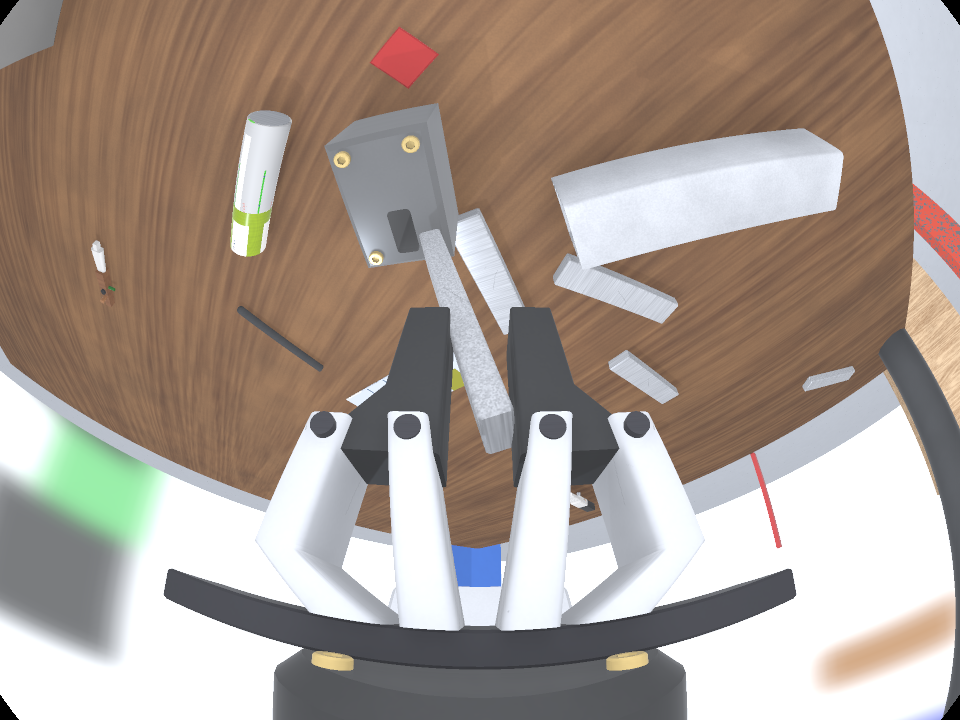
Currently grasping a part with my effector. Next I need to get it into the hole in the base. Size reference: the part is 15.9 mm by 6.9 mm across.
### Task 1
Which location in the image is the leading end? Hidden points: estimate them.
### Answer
(433, 250)
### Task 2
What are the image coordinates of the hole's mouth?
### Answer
(403, 231)
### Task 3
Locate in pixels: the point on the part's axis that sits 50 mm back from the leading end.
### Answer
(470, 354)
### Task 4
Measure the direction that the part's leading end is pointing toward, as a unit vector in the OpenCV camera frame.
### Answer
[-0.27, -0.71, 0.65]
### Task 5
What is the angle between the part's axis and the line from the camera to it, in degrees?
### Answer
30.9°
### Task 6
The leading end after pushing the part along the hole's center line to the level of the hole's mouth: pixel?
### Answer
(434, 243)
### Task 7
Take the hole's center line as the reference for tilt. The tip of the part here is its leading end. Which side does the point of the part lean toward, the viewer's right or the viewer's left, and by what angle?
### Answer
The viewer's left, 14.1°
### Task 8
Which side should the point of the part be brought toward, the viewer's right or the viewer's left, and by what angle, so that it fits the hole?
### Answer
The viewer's right, 14.1°
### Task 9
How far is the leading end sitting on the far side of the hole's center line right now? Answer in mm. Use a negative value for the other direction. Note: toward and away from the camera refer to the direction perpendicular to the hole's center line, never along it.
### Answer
2
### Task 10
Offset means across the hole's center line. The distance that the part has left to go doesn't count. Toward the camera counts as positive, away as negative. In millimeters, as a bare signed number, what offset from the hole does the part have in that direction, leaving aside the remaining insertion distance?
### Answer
-2
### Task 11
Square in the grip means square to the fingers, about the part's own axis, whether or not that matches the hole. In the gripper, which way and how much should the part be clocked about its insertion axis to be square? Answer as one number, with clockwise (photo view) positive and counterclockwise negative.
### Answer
7.4°
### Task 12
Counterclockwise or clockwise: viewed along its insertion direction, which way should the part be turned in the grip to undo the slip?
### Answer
It should be turned clockwise in the grip.
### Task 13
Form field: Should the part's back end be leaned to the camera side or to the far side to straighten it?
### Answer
The back end should be leaned 7.3° to the far side.
